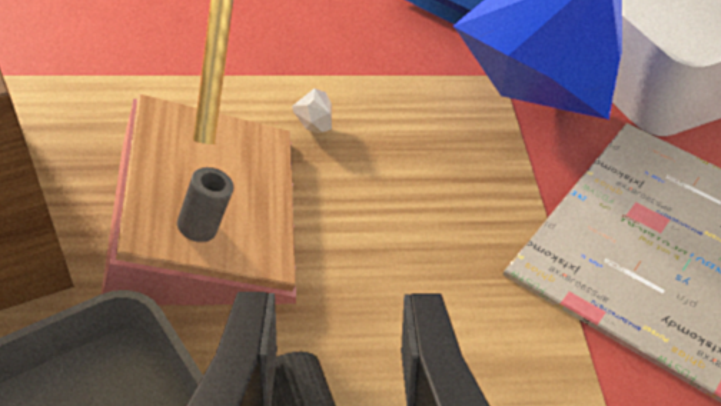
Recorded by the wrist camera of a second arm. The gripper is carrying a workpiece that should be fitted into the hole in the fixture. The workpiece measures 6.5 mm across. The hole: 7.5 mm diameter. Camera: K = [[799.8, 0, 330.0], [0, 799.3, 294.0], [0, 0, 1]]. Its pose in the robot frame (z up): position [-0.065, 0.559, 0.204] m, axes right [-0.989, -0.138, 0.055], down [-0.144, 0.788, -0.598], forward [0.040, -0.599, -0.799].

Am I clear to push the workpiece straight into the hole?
No. Tilt the workpiece's rear end 11 deg right and 34 deg toward the camera, pivoting on its tip. Move the workpiece 6 mm right and 12 mm toward the camera. Then guide it straight in.

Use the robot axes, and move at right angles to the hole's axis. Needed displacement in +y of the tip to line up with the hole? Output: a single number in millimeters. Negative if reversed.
12

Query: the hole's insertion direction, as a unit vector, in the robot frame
[0.30, 0.06, -0.95]

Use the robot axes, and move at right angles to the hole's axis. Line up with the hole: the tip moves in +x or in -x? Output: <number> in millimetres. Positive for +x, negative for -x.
-6

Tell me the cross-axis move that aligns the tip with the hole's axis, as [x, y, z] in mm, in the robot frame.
[-6.1, 12.0, -1.2]
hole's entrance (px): (213, 182)
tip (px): (203, 142)
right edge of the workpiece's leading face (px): (214, 144)
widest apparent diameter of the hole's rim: 26 px
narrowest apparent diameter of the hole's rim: 18 px
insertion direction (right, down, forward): [-0.35, 0.57, 0.74]
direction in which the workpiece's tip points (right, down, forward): [-0.17, 0.94, 0.28]
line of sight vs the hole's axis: 46 deg
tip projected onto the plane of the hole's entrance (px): (202, 147)
